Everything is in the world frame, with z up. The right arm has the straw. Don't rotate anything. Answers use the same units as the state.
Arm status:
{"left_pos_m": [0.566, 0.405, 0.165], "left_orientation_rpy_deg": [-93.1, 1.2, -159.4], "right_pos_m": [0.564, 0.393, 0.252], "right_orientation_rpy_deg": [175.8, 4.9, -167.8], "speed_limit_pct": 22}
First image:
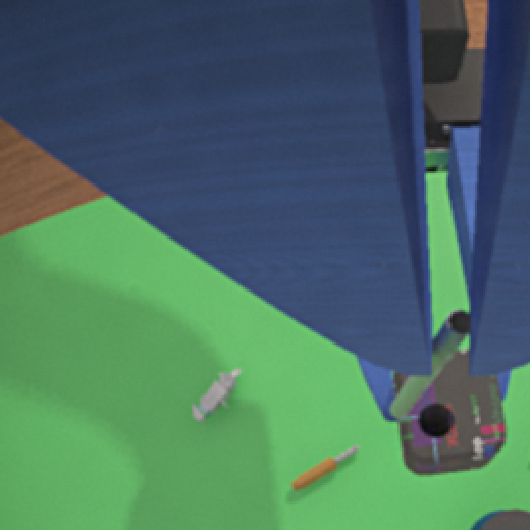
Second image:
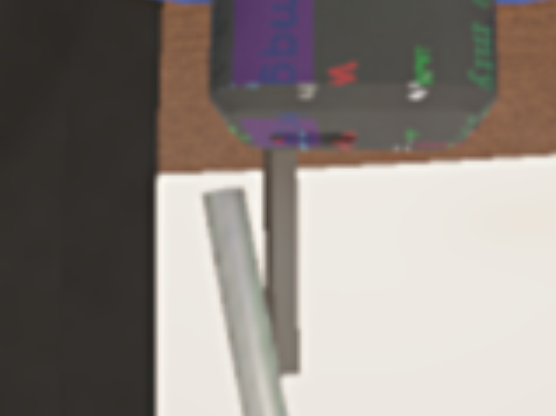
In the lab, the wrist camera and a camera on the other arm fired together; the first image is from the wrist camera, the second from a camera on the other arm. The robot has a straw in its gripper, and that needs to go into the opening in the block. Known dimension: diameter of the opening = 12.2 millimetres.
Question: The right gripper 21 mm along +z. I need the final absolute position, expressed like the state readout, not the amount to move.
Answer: [0.564, 0.393, 0.273]
